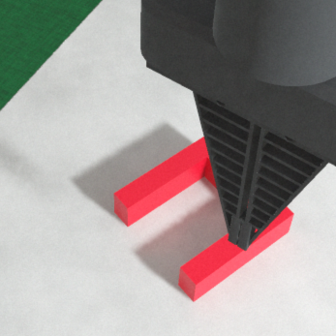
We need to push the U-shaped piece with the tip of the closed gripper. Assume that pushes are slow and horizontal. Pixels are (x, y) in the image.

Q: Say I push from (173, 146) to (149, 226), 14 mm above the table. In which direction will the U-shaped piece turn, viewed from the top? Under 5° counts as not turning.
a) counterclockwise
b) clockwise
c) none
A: a

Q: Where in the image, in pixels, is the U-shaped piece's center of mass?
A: (211, 206)

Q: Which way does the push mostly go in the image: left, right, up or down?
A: down
